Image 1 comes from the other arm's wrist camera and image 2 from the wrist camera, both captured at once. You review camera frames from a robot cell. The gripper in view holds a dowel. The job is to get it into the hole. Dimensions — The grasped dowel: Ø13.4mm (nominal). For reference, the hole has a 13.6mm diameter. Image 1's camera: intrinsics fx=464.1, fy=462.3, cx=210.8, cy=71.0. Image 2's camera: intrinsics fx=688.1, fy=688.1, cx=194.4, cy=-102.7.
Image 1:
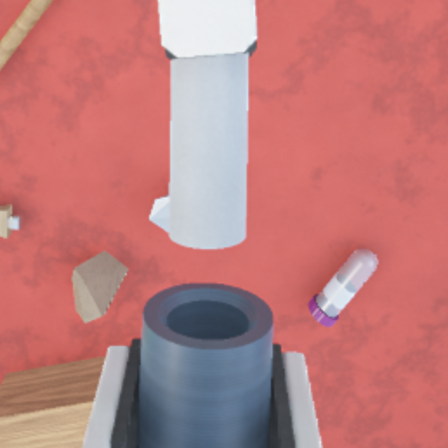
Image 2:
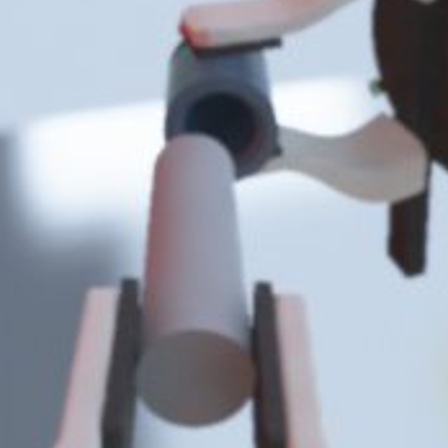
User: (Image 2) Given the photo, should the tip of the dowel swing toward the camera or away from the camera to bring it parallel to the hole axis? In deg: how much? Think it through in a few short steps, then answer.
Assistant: If it were straight, the dowel would be seen about 33° from end-on
It's seen about 34° from end-on
Its tail end leans 34 - 33 = 1° away from the camera, so its tip points toward the camera
Final answer: 1 deg away

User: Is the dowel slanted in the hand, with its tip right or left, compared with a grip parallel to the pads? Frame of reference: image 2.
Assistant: Left

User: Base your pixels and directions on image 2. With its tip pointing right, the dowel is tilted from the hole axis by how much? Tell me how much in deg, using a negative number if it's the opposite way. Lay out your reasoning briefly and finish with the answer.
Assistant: Tip at (192, 171)
30 mm back along its center line: (194, 321)
If it were straight, that would be at (188, 315)
The difference has a component of 5.9 px right
At about 8.23 px/mm, that's 5.9 / 8.23 = 0.7 mm
Its tail end leans asin(0.7 / 30) = 1° that way, so its tip points left
Final answer: -1

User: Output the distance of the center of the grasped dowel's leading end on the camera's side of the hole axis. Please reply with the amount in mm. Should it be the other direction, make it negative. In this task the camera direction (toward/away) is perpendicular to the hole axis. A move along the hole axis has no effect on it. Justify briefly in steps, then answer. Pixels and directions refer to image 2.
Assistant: Image 2: tip at (192, 171), hole at (220, 131)
Image 1: tip at (207, 233), hole at (208, 311)
Let g be the gap along the axis, d the offset away from image 2's camera, and s the offset to the right in image 2
s ≈ -4.9 mm
In image 2 it looks 6.0 mm out along the axis: 0.5 g + 0.87 d + 0.03 s = 6.0
In image 1 it looks 12.0 mm out along the axis: 0.89 g - 0.45 s = 12.0
Solving: g = 11.0 mm, d = 0.7 mm
Final answer: -0.7

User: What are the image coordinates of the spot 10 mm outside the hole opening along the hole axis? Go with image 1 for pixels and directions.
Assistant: (211, 250)

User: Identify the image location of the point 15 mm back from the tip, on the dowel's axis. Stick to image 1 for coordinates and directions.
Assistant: (208, 148)

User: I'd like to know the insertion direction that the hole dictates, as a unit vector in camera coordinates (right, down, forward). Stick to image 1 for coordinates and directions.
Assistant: [-0.05, 1.00, -0.01]

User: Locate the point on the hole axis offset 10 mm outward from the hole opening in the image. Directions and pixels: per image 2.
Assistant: (222, 163)

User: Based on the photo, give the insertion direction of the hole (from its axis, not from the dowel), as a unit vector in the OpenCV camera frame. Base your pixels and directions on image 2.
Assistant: [0.01, -0.19, 0.98]

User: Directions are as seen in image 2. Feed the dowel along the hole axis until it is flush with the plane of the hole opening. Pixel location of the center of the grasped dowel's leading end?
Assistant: (193, 135)

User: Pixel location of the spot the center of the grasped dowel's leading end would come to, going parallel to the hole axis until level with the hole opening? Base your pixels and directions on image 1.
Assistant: (204, 296)
